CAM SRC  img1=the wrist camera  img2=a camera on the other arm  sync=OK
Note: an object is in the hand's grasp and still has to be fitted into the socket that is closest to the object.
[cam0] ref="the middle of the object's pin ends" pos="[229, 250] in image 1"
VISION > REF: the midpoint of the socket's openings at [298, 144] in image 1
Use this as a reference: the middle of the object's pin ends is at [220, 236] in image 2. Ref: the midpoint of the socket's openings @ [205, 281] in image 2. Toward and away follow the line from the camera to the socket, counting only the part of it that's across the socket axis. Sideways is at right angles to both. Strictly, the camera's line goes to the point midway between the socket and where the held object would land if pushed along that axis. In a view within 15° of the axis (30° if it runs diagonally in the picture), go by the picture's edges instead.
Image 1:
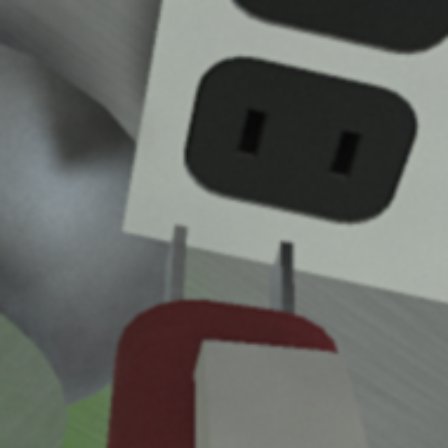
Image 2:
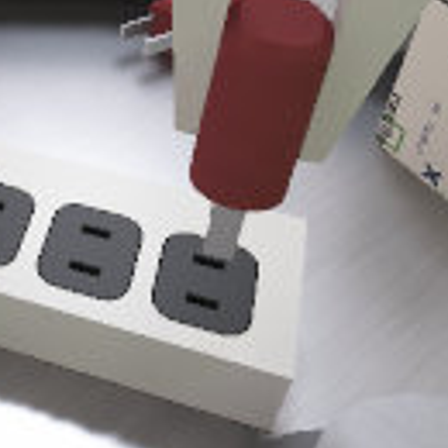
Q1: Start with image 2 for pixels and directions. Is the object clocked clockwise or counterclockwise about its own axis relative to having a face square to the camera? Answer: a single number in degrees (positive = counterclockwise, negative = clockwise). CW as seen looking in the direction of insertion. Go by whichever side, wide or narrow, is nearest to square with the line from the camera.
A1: 4

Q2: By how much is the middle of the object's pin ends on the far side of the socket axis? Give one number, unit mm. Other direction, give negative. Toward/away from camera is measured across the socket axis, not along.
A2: -7

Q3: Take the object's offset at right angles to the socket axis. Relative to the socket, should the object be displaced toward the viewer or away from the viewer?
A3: Away from the viewer

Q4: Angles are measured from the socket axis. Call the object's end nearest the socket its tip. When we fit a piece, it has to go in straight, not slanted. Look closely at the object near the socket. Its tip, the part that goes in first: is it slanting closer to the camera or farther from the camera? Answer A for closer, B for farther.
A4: A

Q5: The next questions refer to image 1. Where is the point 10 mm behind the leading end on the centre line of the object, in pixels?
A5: [228, 310]

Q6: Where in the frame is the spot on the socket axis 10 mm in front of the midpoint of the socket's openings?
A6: [292, 193]

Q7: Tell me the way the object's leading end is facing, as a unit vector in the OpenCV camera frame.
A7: [0.01, -0.75, 0.66]

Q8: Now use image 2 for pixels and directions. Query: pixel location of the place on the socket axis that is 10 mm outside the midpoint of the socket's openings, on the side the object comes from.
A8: [213, 254]

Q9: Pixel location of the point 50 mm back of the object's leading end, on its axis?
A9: [273, 45]

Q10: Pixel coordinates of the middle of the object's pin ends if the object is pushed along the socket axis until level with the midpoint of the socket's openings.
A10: [200, 302]

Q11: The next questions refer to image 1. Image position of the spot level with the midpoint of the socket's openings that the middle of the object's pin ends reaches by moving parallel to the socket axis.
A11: [249, 132]

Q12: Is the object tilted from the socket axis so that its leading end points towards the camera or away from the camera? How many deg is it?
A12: 0°

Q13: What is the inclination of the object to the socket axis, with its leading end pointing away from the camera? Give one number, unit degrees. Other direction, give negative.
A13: 0
